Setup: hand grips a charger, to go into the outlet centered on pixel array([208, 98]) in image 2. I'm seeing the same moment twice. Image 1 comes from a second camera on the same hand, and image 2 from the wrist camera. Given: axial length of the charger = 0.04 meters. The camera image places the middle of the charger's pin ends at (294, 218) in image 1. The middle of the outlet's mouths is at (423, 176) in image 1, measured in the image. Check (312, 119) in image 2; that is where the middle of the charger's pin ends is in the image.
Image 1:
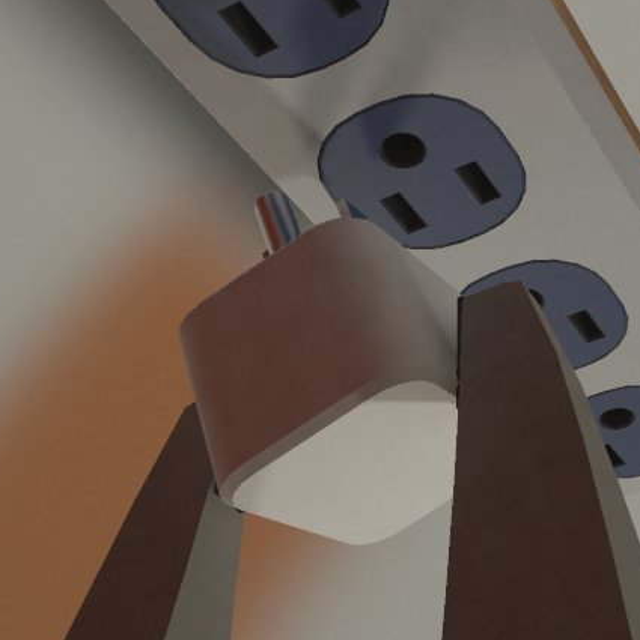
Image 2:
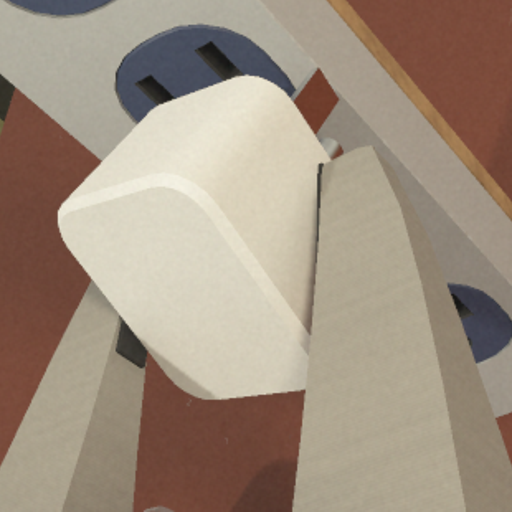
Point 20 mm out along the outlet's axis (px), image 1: (422, 281)
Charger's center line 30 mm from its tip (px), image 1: (362, 399)
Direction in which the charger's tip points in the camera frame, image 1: [-0.40, -0.68, 0.62]
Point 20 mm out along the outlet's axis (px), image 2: (191, 187)
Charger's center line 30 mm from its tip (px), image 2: (222, 247)
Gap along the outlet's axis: 7 mm
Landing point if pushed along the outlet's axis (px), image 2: (314, 88)
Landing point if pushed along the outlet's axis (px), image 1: (299, 181)
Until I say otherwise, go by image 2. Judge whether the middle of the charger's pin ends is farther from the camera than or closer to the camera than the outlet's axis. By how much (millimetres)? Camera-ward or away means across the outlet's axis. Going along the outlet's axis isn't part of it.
Closer, 5 mm
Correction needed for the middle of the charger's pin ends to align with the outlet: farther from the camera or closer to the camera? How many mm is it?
Farther, 5 mm
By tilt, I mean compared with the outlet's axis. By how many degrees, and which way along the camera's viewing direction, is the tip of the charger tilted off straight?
1.5° away from the camera
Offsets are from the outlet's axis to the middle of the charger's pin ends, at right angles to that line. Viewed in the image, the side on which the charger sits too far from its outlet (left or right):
Right
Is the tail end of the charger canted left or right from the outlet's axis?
Left
